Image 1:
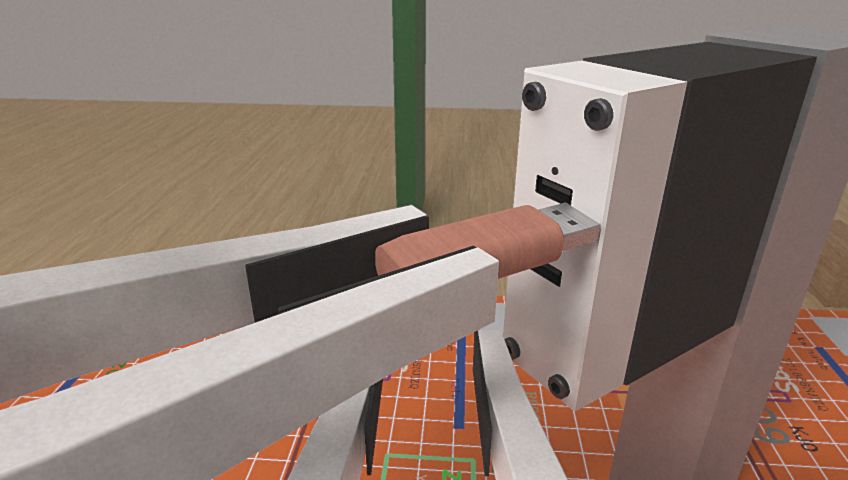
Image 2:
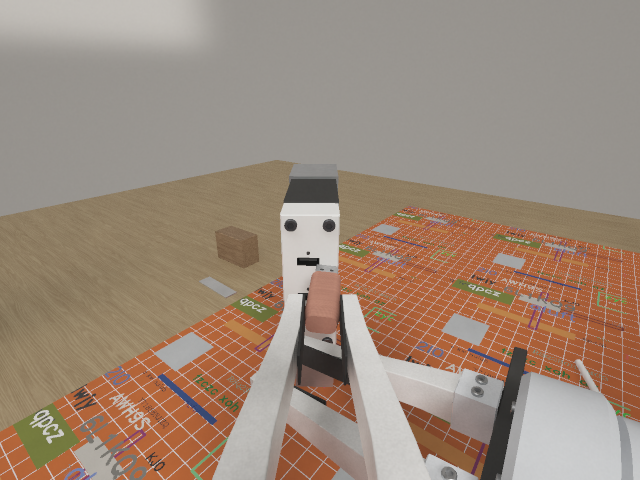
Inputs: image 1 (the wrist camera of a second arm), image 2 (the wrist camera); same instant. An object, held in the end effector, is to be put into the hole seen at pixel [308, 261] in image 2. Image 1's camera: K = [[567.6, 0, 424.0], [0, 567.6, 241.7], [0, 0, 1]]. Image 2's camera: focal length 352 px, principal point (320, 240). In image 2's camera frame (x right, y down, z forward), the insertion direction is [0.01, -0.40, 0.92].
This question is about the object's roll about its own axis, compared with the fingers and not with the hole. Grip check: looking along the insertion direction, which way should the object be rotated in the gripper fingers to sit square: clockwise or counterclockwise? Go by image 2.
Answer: Counterclockwise

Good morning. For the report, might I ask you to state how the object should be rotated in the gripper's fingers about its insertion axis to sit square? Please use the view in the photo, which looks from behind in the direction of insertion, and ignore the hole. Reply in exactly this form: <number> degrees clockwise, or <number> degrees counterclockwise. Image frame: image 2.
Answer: 5 degrees counterclockwise

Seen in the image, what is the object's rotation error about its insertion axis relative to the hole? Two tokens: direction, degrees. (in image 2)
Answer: clockwise 5

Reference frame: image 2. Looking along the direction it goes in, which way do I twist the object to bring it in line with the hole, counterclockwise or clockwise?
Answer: Twist it 5° counterclockwise.

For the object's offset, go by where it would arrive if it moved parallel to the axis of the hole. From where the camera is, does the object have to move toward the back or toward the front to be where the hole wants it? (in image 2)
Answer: front

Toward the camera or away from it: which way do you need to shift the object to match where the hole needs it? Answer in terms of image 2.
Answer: Toward

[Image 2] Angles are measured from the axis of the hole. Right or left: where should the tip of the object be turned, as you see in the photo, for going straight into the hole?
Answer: left

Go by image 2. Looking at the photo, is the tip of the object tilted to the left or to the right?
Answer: To the right.

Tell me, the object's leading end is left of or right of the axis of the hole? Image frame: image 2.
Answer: Right

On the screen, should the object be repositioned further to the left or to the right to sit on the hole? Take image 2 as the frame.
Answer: It should be repositioned further to the left.

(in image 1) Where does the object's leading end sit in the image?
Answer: (581, 221)

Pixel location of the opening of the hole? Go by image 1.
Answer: (553, 190)

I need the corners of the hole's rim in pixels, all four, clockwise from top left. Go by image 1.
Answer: (536, 174), (573, 189), (570, 208), (534, 192)

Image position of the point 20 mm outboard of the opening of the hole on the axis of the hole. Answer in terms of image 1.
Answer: (489, 208)

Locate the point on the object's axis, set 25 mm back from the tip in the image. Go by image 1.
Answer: (494, 245)

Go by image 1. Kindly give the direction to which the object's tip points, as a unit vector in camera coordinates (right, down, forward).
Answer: [0.87, -0.22, 0.44]

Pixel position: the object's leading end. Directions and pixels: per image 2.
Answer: (327, 268)

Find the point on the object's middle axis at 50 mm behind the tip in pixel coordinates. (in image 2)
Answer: (321, 324)

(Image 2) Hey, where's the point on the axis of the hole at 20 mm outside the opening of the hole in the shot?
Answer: (306, 280)

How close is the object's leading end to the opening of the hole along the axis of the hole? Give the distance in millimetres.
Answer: 1 mm

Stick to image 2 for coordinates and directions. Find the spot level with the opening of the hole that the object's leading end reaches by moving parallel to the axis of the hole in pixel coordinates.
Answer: (327, 268)

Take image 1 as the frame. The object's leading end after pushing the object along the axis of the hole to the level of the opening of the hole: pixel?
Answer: (582, 220)
